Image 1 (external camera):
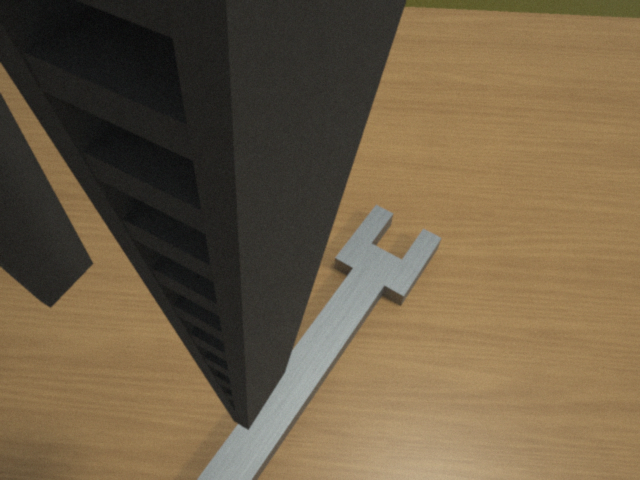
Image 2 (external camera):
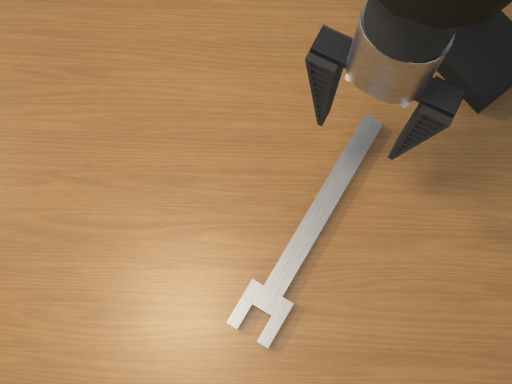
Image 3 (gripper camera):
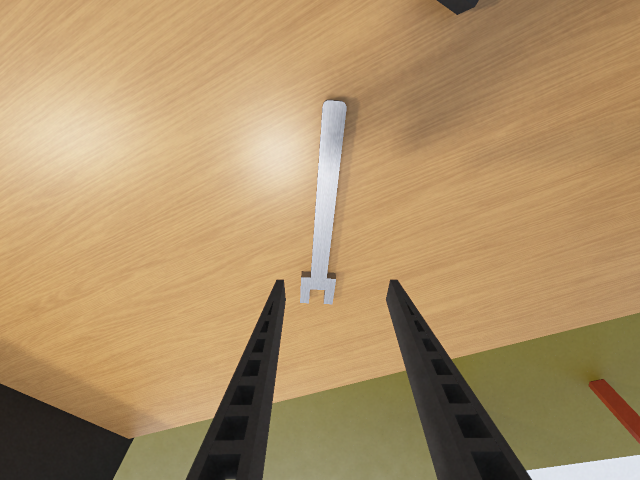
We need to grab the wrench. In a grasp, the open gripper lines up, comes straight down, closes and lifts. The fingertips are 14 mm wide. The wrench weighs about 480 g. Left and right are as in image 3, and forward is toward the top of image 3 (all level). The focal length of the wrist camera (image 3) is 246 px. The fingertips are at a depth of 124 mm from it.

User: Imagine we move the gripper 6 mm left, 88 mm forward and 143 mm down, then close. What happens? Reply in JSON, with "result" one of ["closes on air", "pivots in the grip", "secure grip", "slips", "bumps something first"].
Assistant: {"result": "closes on air"}
